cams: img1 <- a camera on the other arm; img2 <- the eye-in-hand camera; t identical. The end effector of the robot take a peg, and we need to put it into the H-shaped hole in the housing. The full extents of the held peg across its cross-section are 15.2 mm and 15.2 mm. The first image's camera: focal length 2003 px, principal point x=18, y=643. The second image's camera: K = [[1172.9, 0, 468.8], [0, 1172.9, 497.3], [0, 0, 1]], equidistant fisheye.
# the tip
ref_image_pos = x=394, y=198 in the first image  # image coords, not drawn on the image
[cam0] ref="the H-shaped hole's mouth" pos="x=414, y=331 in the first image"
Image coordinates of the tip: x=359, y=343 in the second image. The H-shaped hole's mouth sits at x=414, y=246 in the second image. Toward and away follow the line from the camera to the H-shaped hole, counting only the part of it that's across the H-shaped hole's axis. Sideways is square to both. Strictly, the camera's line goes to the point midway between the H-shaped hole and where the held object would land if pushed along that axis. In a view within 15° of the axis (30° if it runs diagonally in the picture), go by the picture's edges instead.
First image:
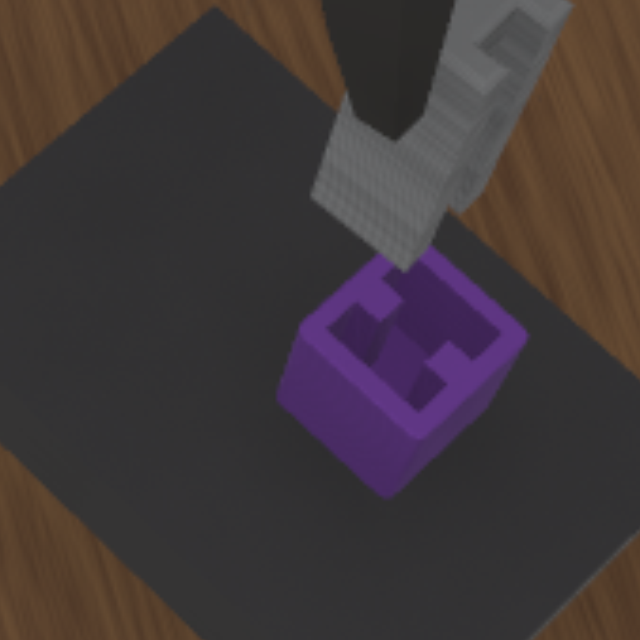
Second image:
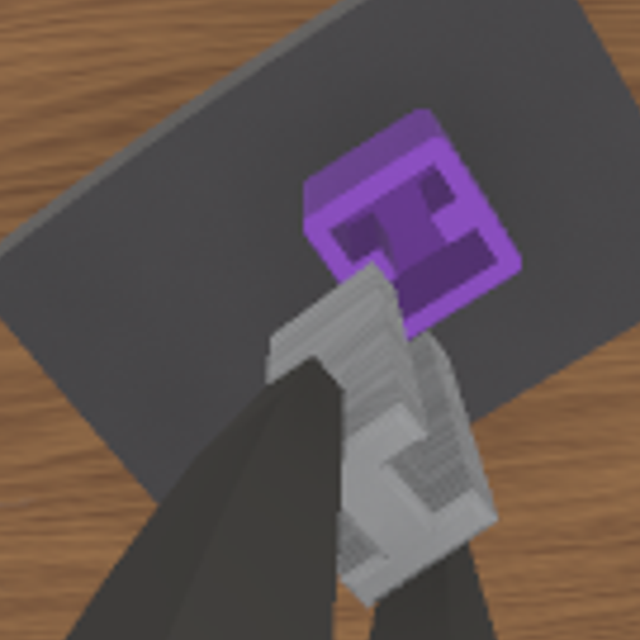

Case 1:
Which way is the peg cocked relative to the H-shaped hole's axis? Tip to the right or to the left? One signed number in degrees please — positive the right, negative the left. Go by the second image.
0
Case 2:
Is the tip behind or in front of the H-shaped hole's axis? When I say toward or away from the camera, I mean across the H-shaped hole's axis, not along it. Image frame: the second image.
Behind
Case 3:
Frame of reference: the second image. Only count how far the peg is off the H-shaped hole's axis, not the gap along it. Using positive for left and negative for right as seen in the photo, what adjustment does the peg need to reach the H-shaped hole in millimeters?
-9.2 mm
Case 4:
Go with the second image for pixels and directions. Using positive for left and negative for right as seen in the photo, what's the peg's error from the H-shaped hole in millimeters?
+9.2 mm
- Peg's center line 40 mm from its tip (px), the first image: x=473, y=8
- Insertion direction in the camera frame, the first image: [-0.02, 0.30, 0.95]
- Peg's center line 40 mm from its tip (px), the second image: x=382, y=509
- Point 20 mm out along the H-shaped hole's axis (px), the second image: x=428, y=295
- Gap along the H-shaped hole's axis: 22.0 mm
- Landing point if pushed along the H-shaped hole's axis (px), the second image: x=352, y=283
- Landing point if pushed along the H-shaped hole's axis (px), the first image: x=361, y=281
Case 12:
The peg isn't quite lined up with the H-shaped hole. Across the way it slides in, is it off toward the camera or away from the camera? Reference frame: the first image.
away
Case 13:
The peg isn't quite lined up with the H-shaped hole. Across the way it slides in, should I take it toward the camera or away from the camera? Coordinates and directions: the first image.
toward
